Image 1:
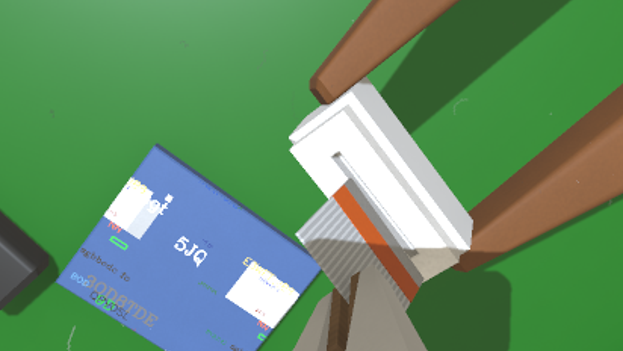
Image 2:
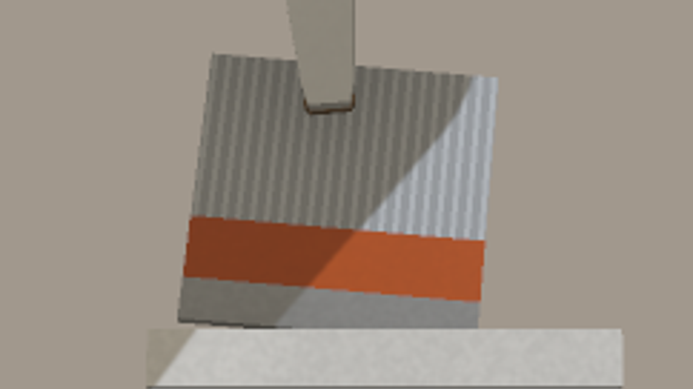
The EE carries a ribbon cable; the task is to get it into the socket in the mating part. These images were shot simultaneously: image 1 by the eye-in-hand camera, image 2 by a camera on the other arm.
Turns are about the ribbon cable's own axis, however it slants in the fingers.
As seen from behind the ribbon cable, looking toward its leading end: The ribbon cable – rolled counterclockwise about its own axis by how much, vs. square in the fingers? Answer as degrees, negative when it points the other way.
-1
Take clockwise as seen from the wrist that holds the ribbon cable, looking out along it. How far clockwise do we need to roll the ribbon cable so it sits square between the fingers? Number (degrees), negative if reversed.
-1
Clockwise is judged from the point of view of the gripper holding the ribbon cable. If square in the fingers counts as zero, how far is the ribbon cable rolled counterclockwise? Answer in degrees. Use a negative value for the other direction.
-1
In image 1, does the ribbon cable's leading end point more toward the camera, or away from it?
away
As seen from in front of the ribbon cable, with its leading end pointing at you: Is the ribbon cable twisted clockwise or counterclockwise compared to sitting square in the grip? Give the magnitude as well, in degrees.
1 deg counterclockwise
